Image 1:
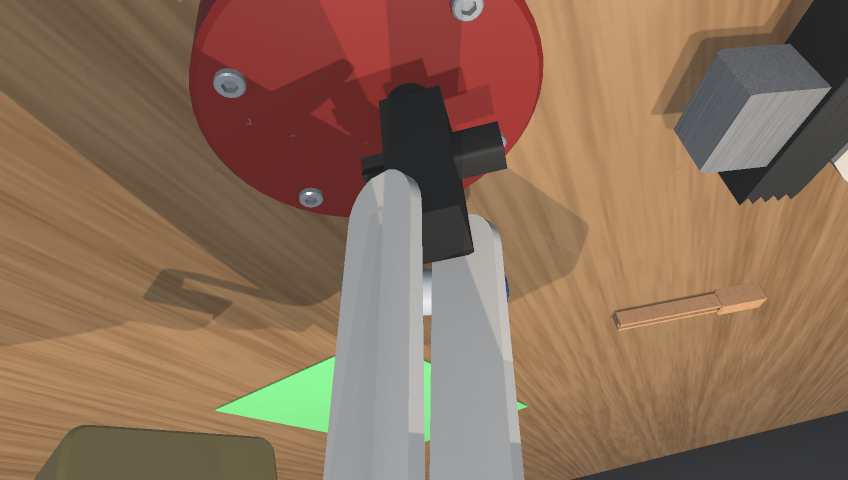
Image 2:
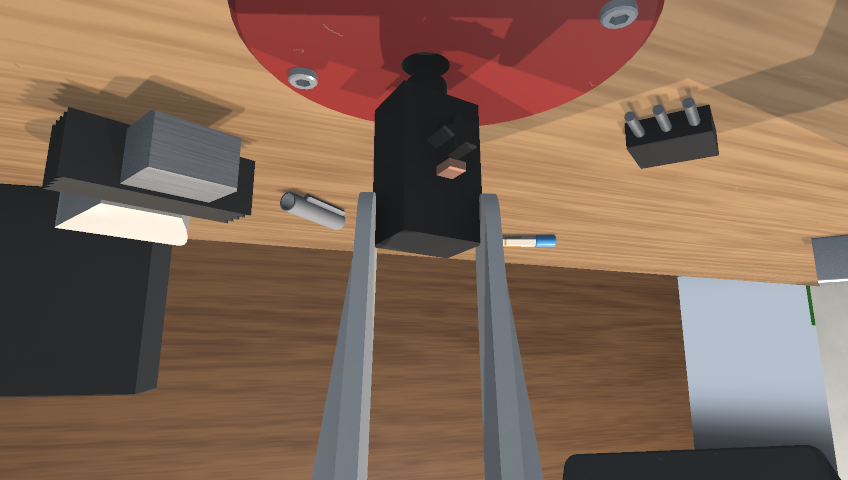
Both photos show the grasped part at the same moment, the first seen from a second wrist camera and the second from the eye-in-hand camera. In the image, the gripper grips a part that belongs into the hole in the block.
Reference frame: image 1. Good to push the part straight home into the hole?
No. Swing the part's back end 4° right and 2° towards the camera, pivoting on its tip. Shift the part 1.7 mm left and 1.3 mm away from the camera. Then push it straight in.
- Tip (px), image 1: (416, 104)
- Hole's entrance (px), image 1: (408, 101)
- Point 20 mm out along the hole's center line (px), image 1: (423, 165)
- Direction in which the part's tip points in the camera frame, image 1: [-0.10, -0.84, 0.53]
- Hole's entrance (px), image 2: (425, 65)
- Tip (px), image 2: (425, 84)
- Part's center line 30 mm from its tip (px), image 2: (427, 219)
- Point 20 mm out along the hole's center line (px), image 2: (425, 156)
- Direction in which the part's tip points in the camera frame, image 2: [-0.01, -0.96, 0.29]
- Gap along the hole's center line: 3.0 mm
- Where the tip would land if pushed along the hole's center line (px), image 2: (425, 71)
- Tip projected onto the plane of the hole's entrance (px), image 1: (414, 95)

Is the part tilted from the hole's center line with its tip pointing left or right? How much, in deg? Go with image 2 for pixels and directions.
Left, 1°

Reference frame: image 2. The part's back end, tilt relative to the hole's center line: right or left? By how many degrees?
Right, 1°

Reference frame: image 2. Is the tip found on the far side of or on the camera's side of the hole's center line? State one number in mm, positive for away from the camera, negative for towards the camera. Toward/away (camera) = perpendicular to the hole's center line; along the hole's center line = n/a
2.1

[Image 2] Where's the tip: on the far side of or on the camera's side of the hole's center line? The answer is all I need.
Far side
